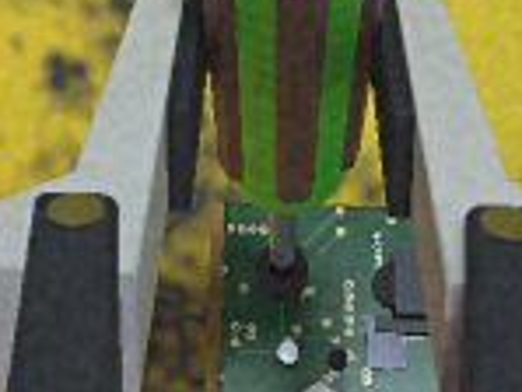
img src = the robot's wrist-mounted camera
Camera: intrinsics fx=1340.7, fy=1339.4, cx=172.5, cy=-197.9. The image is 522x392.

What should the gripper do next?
It's lined up and straight, so slide it straight in.
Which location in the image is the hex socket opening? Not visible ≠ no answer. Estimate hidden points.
(282,266)
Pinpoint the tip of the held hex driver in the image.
(281,255)
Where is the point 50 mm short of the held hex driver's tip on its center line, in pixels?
(284,155)
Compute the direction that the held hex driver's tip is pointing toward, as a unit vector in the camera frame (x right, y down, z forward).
[0.06, 0.56, 0.83]
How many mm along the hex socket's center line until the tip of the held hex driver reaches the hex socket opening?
6.1 mm
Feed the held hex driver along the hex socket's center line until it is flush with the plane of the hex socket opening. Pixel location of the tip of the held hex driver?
(281,265)
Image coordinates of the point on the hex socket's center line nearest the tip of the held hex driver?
(282,256)
